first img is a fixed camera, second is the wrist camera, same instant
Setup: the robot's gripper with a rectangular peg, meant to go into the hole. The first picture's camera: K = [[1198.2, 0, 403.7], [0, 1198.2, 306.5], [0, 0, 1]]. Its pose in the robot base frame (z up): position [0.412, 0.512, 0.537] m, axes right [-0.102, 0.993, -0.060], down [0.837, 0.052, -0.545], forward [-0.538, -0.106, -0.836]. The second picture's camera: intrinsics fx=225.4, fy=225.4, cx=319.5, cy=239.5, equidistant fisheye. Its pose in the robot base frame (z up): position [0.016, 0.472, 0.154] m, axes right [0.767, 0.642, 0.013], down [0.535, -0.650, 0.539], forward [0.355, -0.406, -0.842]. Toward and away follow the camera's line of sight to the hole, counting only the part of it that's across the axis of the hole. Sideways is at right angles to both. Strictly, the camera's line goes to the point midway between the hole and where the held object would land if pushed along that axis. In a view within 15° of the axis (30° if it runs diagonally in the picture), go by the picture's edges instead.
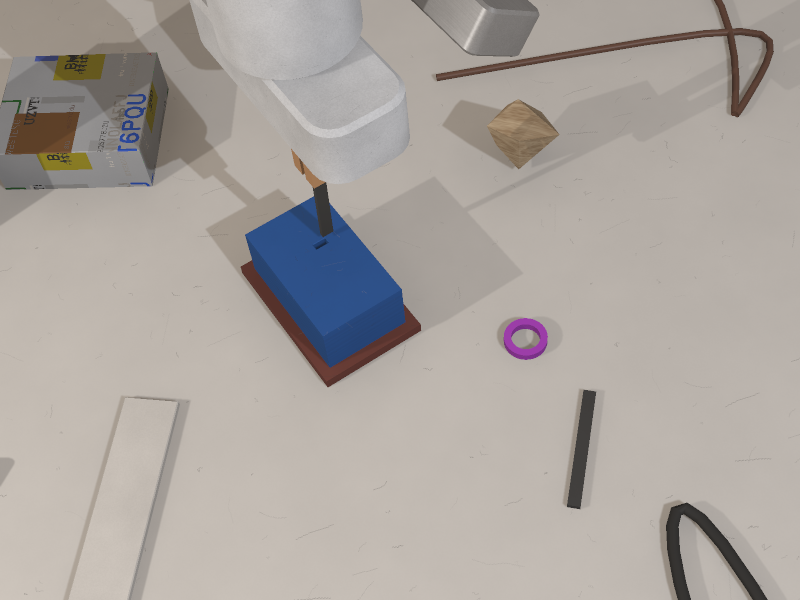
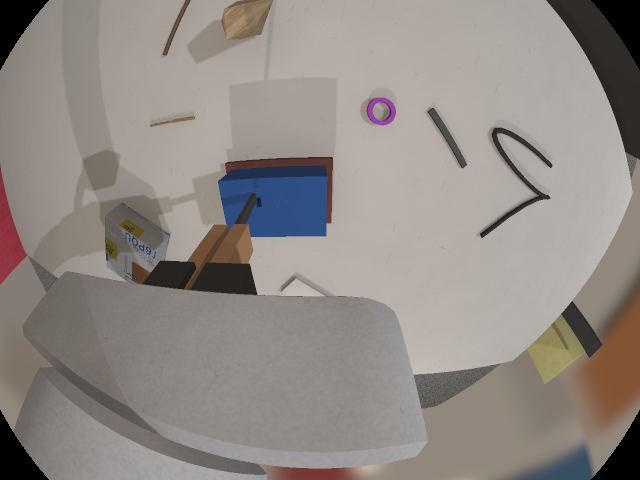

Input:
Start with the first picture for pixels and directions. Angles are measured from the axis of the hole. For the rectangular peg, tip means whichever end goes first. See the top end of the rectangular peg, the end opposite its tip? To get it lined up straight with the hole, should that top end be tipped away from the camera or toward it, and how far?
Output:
Away from the camera, 2 degrees.

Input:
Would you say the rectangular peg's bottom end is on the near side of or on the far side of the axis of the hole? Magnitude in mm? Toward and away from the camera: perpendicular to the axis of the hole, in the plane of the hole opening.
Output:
far side, 3.9 mm

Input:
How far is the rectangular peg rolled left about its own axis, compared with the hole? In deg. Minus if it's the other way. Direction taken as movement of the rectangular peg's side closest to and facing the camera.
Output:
0

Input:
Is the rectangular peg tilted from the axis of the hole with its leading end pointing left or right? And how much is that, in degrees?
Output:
left, 1 deg

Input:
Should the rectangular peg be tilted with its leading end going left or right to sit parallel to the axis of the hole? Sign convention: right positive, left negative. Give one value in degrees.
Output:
1
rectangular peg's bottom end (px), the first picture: [326, 232]
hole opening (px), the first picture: [320, 243]
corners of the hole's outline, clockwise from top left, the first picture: [312, 244], [324, 237], [328, 242], [316, 249]
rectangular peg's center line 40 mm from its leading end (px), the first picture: [320, 190]
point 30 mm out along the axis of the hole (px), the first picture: [314, 210]
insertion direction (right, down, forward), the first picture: [0.06, 0.55, 0.84]
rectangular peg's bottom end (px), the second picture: [254, 197]
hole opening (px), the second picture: [258, 202]
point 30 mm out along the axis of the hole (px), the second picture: [248, 220]
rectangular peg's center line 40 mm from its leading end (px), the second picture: [241, 222]
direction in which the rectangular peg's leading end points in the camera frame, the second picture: [-0.06, -0.54, 0.84]
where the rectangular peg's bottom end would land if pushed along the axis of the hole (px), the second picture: [255, 195]
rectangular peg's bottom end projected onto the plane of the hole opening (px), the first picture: [327, 236]

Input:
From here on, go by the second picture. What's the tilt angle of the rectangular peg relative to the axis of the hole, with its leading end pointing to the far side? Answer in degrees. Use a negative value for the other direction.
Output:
2
